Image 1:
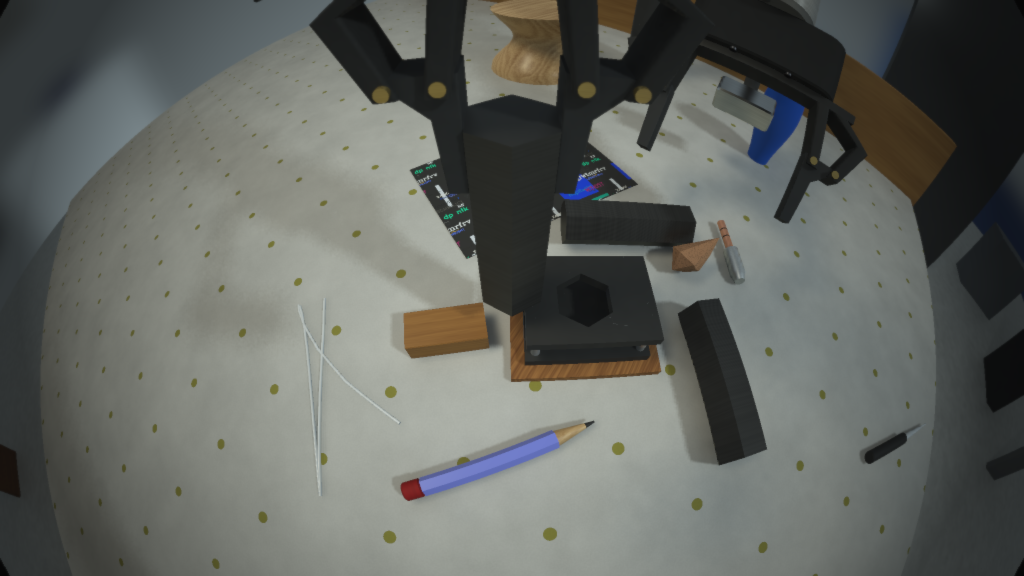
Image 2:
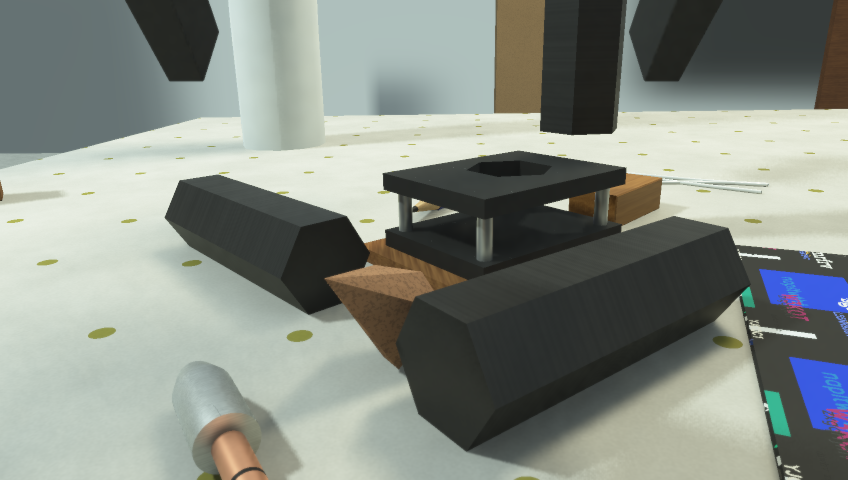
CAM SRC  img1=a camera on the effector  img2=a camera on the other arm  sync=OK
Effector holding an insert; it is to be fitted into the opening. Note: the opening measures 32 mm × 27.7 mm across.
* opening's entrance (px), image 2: (509, 168)
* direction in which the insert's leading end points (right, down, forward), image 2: [0.02, 0.95, 0.31]
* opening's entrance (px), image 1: (584, 299)
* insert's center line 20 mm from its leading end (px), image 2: (581, 77)
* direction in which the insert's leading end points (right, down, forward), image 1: [0.00, 0.54, 0.84]
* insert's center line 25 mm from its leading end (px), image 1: (511, 255)
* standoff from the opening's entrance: 0.0103 m
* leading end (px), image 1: (511, 287)
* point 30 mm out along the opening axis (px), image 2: (511, 82)
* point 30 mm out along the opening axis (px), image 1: (595, 264)
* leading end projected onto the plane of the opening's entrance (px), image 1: (511, 299)
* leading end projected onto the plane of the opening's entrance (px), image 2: (577, 156)
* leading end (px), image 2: (578, 129)

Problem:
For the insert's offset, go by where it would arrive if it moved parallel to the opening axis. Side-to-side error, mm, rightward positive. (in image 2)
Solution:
24.8 mm

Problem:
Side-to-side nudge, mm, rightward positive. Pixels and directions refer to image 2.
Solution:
-24.8 mm

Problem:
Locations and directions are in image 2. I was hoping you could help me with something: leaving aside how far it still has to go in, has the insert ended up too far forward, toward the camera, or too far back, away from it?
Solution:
back
